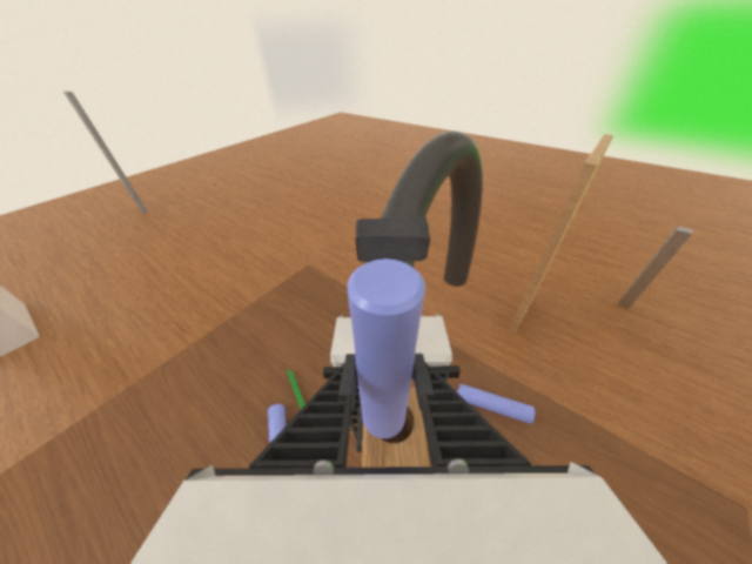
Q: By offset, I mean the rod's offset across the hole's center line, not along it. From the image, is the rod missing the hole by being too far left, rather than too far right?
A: Yes
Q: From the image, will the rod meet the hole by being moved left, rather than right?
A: No
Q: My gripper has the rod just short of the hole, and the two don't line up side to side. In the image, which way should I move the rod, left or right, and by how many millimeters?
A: Right, 5.8 mm
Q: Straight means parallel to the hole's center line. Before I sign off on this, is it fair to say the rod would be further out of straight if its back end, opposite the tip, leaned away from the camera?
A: Yes
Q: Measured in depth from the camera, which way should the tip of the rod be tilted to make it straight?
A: Away from the camera
